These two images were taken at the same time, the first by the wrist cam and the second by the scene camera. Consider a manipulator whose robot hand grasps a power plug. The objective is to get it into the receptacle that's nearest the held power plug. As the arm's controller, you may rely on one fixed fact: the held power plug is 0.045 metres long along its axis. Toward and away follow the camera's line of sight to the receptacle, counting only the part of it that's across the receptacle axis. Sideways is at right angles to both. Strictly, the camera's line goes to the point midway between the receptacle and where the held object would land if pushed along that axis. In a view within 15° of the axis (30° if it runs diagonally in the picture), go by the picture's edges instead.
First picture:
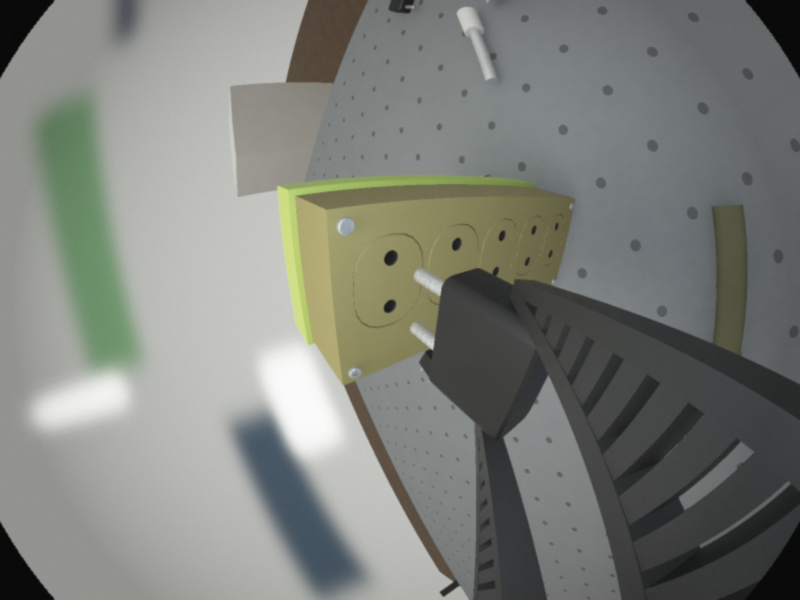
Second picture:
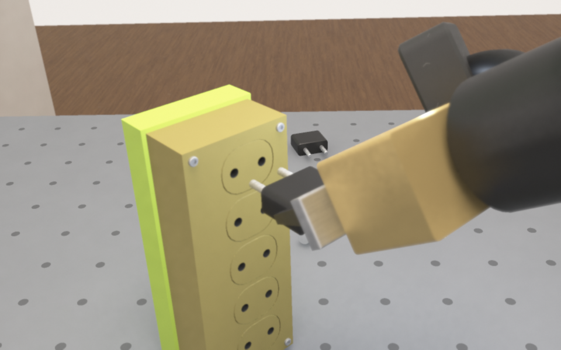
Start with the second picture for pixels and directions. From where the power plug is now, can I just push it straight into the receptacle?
Yes. It's lined up and straight, so guide it straight in.
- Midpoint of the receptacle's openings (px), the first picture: (390, 283)
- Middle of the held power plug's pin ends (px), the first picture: (416, 301)
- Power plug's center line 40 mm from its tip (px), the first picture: (519, 376)
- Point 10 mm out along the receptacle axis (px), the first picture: (407, 295)
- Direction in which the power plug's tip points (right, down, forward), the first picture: [-0.57, -0.43, 0.70]
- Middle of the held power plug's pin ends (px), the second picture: (266, 176)
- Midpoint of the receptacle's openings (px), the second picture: (248, 167)
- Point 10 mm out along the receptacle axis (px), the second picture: (260, 173)
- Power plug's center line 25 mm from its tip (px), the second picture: (298, 194)
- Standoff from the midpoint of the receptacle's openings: 15.0 mm
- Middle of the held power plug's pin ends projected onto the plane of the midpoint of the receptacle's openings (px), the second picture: (248, 167)
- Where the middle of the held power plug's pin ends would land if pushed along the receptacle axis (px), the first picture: (390, 283)
